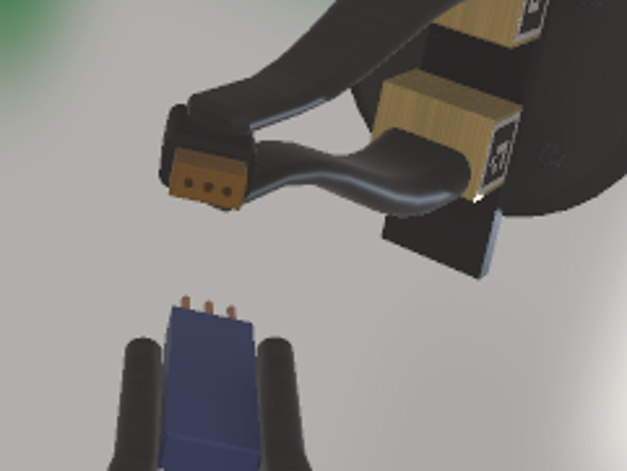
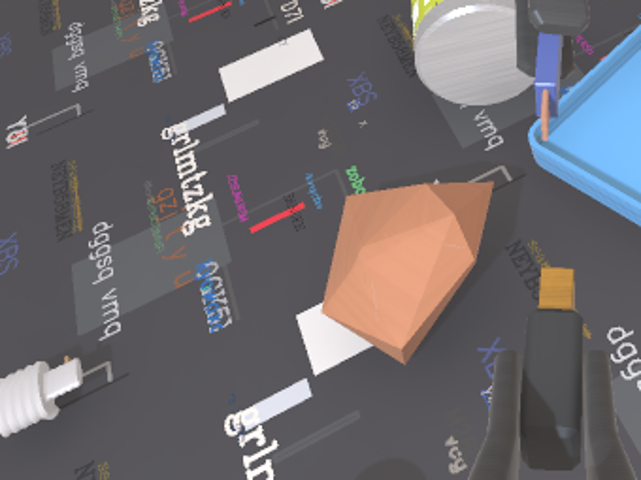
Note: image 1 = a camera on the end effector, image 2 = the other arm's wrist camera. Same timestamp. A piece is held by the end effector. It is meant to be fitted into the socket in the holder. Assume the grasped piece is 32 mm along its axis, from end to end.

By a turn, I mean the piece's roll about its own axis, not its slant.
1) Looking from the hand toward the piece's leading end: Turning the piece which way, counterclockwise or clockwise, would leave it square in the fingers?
counterclockwise
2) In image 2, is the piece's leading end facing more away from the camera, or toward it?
toward
